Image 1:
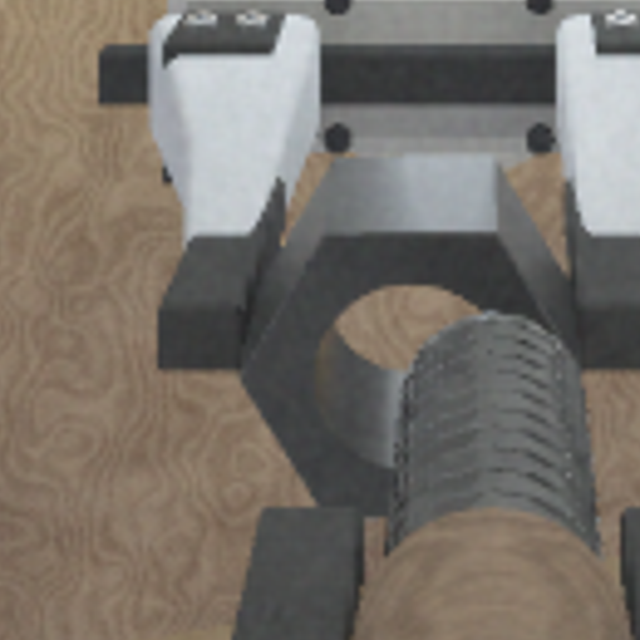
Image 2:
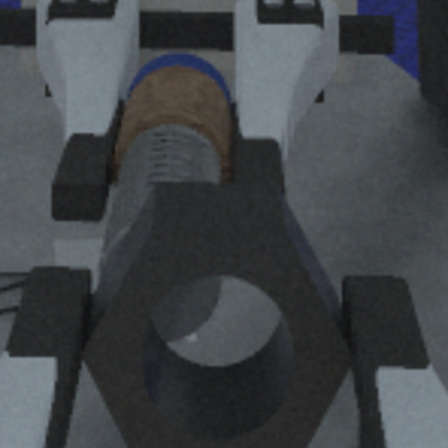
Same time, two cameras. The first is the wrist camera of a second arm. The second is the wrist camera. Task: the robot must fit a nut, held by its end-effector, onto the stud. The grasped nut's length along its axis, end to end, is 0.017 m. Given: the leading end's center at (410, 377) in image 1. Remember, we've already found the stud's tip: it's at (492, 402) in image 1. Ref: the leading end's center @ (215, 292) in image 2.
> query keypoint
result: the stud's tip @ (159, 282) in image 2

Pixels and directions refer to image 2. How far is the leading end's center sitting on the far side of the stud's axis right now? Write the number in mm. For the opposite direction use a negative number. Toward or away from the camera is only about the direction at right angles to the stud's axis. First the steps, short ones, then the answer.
Image 2: leading end at (215, 292), stud at (159, 282)
Image 1: leading end at (410, 377), stud at (492, 402)
Let g be the gap along the axis, d the offset away from image 2's camera, and s the offset to the right in image 2
s ≈ 8.7 mm
In image 2 it looks 0.4 mm out along the axis: 0.5 g + 0.87 d - 0.04 s = 0.4
In image 1 it looks 2.3 mm out along the axis: 0.49 g - 0.87 d - 0.04 s = 2.3
Solving: g = 3.4 mm, d = -1.1 mm
Answer: -1.1
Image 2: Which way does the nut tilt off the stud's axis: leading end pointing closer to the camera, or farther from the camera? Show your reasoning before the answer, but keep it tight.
If it were straight, the nut would be seen about 30° from end-on
It's seen about 26° from end-on
Its tail end leans 30 - 26 = 4° closer to the camera, so its leading end points farther from the camera
Answer: Farther
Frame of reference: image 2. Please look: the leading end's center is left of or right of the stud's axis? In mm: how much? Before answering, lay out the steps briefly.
Leading end at (215, 292), stud at (159, 282)
Gap along the axis ≈ 3.5 mm
Pushed straight on, it lands at (215, 279)
Its miss has a component of 55.9 px right
Scale that way ≈ 6.45 px/mm
Offset = 55.9 / 6.45 = 8.7 mm
Answer: 8.7 mm right
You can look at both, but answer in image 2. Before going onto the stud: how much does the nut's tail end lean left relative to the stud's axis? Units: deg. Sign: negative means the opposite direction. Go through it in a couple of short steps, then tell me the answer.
Leading end at (215, 292)
10 mm back along its center line: (216, 329)
If it were straight, that would be at (215, 334)
The difference has a component of 1.4 px right
At about 7.07 px/mm, that's 1.4 / 7.07 = 0.2 mm
Its tail end leans asin(0.2 / 10) = 1° that way, so its leading end points left
Answer: -1
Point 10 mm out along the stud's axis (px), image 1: (492, 351)
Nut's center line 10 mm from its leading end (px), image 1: (413, 322)
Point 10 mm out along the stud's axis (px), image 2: (155, 322)
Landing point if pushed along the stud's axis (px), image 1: (409, 395)
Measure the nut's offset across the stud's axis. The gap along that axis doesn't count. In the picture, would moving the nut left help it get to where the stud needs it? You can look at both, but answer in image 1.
No
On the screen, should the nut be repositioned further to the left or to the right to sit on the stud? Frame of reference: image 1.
It should be repositioned further to the right.
